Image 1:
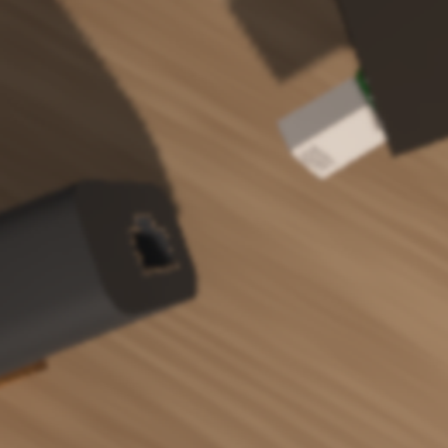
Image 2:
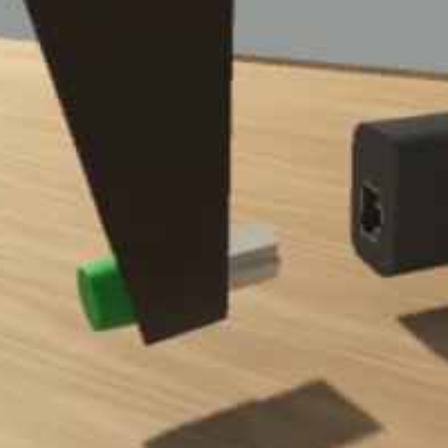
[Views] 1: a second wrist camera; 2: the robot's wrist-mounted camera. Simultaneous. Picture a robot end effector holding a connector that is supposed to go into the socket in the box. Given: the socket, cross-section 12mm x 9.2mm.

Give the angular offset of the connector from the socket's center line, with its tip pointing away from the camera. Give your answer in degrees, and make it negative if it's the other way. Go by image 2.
9

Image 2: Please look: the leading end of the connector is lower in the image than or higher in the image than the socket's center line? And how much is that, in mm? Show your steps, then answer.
Tip at (268, 250), socket at (369, 212)
Gap along the axis ≈ 27.4 mm
Pushed straight in, it lands at (382, 230)
Its miss has a component of 20.6 px down in the image
Scale that way ≈ 4.42 px/mm
Offset = 20.6 / 4.42 = 4.7 mm
So: Lower, 4.7 mm

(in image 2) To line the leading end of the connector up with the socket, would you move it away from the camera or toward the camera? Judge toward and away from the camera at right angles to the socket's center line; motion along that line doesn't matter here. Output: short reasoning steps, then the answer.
Image 2: tip at (268, 250), socket at (369, 212)
Image 1: tip at (299, 151), socket at (153, 249)
Let g be the gap along the axis, d the offset away from image 2's camera, and s the offset downward in image 2
s ≈ 4.7 mm
In image 2 it looks 22.4 mm out along the axis: 0.9 g + 0.43 d - 0.01 s = 22.4
In image 1 it looks -6.5 mm across the axis (down is positive): 0.95 d - 0.31 s = -6.5
Solving: g = 27.5 mm, d = -5.3 mm
So: Away

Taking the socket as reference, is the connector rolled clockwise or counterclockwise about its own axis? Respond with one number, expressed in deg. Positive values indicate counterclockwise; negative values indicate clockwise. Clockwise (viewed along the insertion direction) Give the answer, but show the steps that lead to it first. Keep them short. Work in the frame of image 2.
Across its tip, its midline runs from (258, 237) to (278, 265)
Matched to the socket, that would run from (257, 244) to (278, 258)
So it's rolled about 24° clockwise
So: -24

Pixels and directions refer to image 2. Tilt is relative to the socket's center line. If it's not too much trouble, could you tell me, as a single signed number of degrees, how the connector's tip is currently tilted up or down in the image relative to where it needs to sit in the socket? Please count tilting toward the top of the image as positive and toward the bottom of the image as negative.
+4°

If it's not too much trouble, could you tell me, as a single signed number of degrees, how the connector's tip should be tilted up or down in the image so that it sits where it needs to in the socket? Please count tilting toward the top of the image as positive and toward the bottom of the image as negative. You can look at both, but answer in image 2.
-4°
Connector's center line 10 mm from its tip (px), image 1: (349, 121)
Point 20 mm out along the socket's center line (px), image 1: (267, 204)
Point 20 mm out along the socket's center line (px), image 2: (288, 225)
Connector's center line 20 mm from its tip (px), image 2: (181, 274)
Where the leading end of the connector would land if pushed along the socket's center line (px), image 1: (146, 211)

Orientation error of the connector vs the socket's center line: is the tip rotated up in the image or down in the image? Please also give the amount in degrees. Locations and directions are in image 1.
Down, 10 degrees

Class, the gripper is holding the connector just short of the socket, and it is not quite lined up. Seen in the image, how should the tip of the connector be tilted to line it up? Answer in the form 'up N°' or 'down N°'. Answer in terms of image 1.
up 10°

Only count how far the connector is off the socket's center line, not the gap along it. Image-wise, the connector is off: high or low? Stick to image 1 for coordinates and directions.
High

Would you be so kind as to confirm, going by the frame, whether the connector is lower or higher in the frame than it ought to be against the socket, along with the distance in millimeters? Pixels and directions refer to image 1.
Higher, 6.5 mm
